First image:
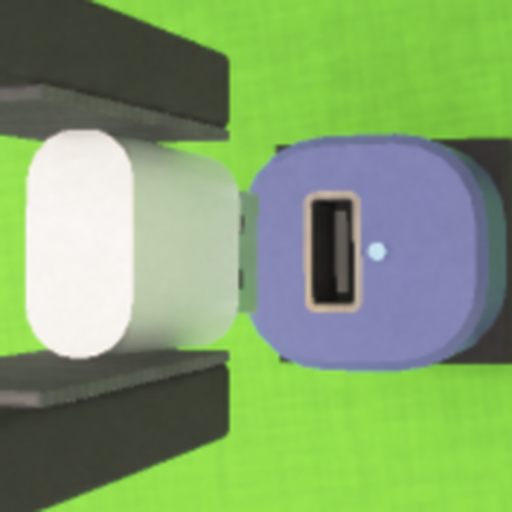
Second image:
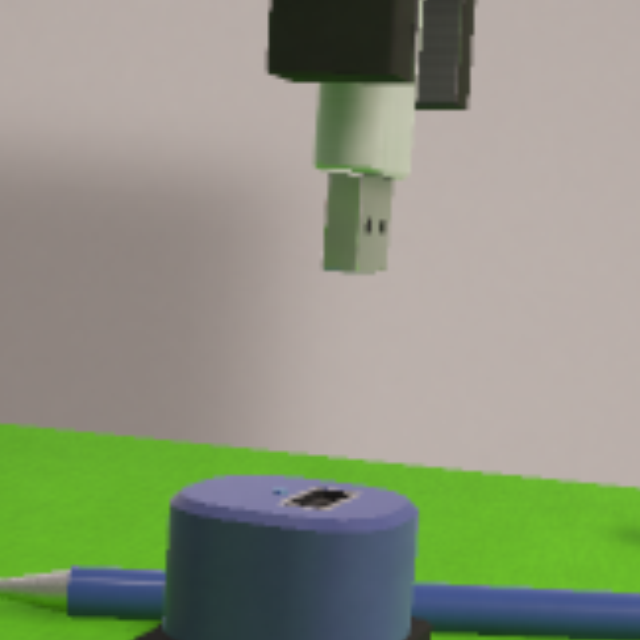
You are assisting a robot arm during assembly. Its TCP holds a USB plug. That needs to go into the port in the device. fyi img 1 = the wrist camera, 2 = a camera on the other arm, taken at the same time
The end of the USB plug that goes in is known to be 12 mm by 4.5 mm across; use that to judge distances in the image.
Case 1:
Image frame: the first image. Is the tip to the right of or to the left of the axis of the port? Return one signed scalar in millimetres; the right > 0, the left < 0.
-2

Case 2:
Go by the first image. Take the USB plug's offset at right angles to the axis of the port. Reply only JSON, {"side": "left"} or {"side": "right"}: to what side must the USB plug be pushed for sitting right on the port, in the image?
{"side": "right"}

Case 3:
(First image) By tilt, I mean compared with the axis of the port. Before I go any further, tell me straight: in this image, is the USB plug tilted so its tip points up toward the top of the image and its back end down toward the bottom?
No

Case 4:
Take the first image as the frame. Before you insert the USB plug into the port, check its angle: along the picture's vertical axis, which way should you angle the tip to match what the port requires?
Up

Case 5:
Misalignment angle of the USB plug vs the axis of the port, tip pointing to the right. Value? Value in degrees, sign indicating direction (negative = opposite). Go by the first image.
1
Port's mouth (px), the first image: (332,252)
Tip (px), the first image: (237,253)
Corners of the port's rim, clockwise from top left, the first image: (310,198), (353,197), (355,305), (312,305)
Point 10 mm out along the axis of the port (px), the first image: (310,252)
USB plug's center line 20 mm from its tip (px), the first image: (162,248)
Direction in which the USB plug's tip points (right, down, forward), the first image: [0.34, 0.03, 0.94]
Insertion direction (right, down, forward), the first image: [0.33, 0.00, 0.94]
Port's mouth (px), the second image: (320,498)
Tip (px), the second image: (354,270)
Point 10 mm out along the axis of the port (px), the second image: (326,421)
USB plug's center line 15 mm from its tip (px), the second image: (364,149)
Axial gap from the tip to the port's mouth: 29 mm
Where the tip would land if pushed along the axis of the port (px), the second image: (338,500)
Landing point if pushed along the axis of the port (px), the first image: (313,252)

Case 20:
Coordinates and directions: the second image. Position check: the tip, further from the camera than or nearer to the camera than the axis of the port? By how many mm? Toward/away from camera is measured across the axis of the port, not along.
1 mm nearer

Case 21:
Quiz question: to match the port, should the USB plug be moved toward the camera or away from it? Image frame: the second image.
Away from it
